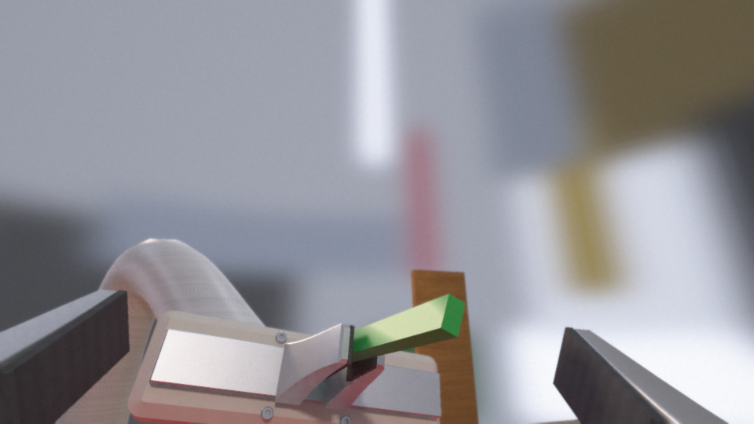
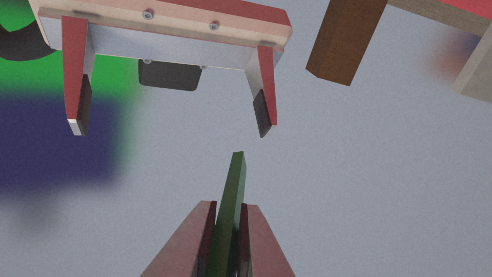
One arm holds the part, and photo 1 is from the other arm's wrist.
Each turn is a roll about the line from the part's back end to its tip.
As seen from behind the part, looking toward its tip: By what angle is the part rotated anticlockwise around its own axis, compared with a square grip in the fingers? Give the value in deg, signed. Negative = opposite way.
15
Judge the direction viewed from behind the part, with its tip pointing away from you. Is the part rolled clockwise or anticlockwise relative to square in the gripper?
anticlockwise
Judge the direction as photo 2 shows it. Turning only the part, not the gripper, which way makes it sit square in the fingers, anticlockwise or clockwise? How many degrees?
15° clockwise
